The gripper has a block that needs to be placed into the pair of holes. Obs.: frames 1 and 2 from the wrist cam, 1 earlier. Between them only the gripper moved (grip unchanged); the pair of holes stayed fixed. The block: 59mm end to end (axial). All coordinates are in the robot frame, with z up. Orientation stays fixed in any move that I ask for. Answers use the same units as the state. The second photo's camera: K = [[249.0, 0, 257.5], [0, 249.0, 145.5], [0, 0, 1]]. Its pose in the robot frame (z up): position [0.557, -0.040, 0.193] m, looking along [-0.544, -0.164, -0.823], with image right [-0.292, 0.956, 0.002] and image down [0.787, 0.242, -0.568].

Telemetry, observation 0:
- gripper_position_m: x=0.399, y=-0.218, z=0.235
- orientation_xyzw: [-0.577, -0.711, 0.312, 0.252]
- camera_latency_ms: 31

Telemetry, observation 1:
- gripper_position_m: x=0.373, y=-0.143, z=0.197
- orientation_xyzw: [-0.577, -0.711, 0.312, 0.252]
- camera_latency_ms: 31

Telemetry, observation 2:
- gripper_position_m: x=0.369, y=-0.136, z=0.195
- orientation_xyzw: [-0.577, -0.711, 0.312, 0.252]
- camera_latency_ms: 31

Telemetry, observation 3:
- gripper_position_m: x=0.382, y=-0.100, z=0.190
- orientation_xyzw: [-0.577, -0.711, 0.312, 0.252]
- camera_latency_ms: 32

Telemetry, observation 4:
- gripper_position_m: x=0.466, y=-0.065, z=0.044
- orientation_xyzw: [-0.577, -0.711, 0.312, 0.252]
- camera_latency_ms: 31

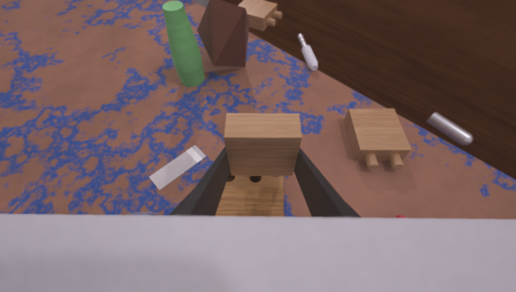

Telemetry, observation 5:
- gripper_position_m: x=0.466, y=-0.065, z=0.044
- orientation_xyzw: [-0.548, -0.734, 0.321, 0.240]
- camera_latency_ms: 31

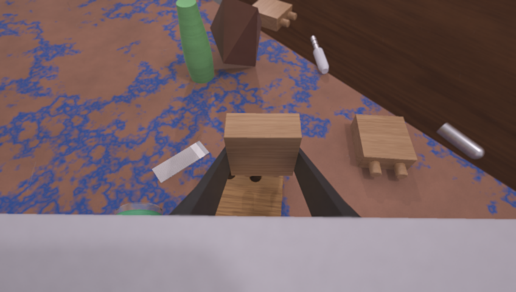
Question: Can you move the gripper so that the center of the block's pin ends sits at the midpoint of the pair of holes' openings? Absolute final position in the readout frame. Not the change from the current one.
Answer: x=0.468, y=-0.080, z=0.035
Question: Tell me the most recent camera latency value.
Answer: 31 ms
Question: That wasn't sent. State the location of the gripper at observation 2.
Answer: x=0.369, y=-0.136, z=0.195
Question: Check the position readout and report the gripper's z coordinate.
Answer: 0.044
